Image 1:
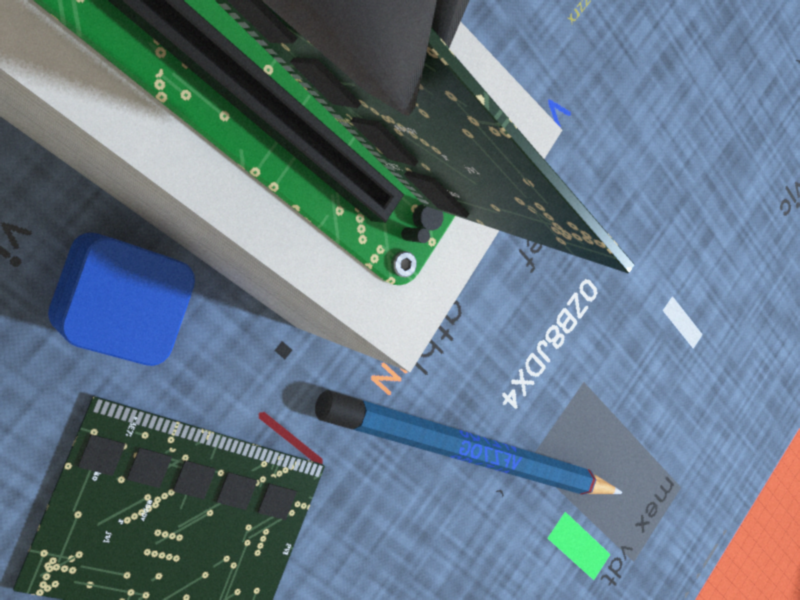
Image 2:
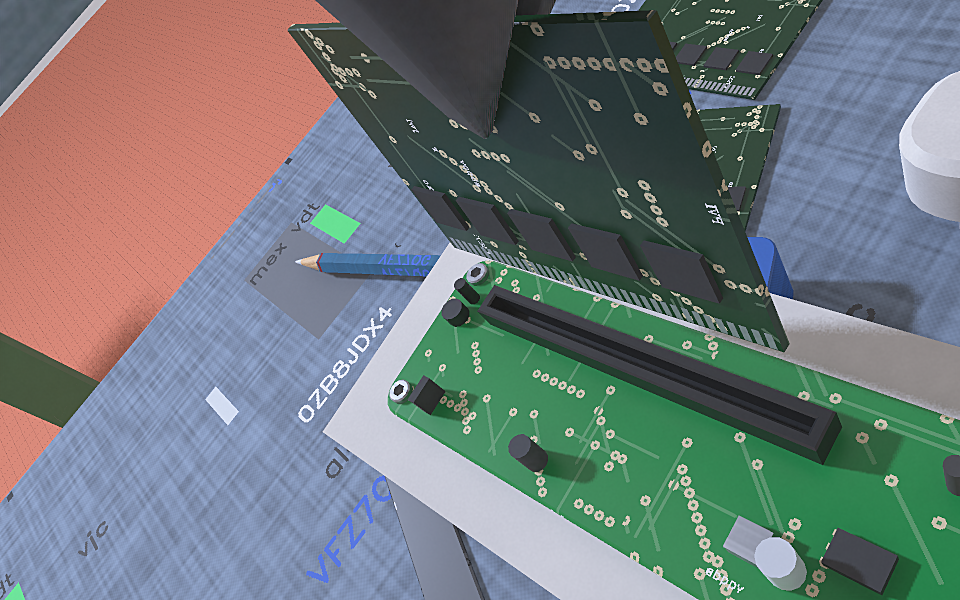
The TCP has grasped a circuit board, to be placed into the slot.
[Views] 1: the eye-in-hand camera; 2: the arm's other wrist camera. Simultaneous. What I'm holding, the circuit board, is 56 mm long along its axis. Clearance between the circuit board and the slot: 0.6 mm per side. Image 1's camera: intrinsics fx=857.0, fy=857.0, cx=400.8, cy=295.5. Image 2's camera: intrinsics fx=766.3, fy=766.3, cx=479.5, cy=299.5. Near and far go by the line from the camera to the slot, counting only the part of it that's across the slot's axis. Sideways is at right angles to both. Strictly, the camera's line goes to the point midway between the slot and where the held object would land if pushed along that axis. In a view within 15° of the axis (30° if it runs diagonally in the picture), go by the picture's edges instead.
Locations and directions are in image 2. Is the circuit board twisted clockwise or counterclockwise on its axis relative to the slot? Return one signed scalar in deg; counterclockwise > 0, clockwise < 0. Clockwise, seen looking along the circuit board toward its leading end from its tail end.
-1
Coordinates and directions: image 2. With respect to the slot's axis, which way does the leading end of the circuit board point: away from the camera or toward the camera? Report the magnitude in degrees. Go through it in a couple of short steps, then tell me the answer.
If it were straight, the circuit board would be seen about 40° from end-on
It's seen about 47° from end-on
Its tail end leans 47 - 40 = 7° away from the camera, so its leading end points toward the camera
Answer: toward, 7 degrees
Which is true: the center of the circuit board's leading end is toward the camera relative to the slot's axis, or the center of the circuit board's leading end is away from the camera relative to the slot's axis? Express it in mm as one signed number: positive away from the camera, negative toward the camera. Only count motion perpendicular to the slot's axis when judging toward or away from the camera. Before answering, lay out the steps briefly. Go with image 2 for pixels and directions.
Image 2: leading end at [588, 286], slot at [625, 352]
Image 1: leading end at [287, 65], slot at [251, 83]
Let g be the gap along the axis, d the offset away from image 2's camera, and s the offset to the right in image 2
s ≈ 2.1 mm
In image 2 it looks 12.9 mm out along the axis: 0.57 g + 0.82 d - 0.01 s = 12.9
In image 1 it looks -1.3 mm across the axis (down is positive): 0.99 d + 0.15 s = -1.3
Solving: g = 25.0 mm, d = -1.6 mm
Answer: -1.6
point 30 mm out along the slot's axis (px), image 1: [312, 66]
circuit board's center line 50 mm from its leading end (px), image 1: [442, 78]
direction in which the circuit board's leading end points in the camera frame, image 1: [-0.48, -0.26, 0.84]
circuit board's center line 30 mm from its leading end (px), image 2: [510, 164]
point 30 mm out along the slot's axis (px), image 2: [563, 273]
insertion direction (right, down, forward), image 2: [0.49, 0.50, 0.71]
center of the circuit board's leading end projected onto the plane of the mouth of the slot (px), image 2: [637, 351]
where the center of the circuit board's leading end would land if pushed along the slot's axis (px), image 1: [238, 79]
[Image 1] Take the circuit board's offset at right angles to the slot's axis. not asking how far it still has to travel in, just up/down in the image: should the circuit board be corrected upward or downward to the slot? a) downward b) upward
a
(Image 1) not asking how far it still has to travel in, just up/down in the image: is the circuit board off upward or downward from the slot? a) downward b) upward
b
